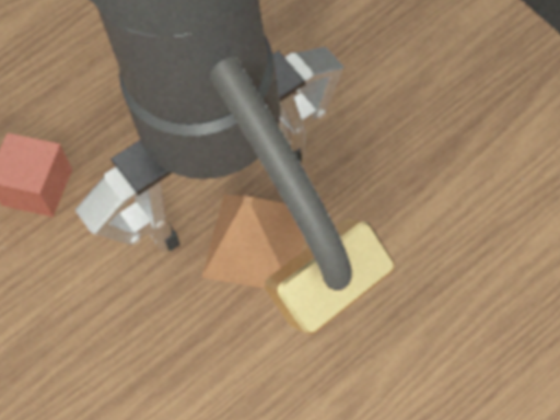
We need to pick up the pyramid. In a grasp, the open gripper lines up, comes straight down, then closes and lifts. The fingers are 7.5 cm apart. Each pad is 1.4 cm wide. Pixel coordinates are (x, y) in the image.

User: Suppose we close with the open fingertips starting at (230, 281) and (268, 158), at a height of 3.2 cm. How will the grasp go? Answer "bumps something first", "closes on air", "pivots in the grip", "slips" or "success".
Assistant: success
